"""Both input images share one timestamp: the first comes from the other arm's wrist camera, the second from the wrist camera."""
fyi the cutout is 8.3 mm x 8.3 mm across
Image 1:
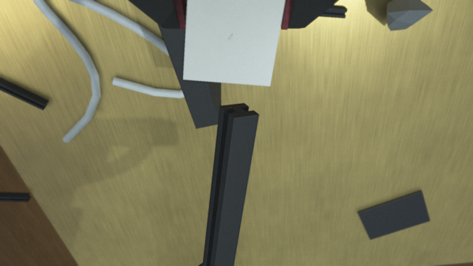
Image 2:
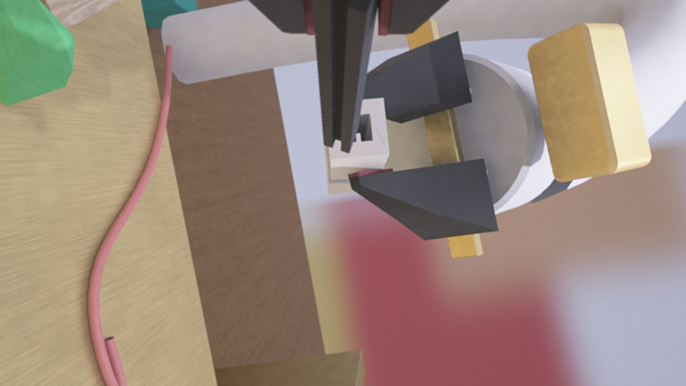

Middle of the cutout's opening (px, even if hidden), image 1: [224, 69]
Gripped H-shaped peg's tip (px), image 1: [239, 110]
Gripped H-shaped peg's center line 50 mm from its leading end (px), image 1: [219, 253]
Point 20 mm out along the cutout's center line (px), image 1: [215, 148]
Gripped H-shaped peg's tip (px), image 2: [340, 137]
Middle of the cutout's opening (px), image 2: [357, 128]
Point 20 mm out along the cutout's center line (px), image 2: [361, 105]
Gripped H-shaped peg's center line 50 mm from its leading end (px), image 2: [344, 58]
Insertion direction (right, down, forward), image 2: [-0.02, 0.16, 0.99]
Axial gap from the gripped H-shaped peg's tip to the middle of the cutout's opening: 12 mm
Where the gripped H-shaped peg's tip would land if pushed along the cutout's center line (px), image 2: [340, 148]
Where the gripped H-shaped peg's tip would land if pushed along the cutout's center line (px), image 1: [245, 63]
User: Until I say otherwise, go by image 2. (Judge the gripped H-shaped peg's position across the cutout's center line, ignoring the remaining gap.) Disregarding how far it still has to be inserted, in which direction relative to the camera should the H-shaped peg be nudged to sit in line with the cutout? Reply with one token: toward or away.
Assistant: away
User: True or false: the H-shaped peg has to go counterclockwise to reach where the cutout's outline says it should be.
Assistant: True.
